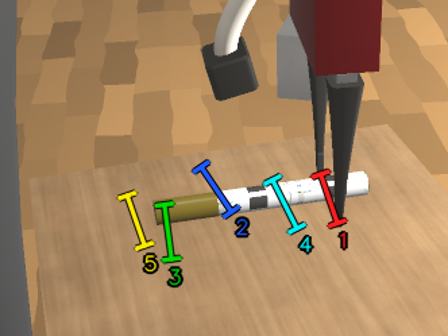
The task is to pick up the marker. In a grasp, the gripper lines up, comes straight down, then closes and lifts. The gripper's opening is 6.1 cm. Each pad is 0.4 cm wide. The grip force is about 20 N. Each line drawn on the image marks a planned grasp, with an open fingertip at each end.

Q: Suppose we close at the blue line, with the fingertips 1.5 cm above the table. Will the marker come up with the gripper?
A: No
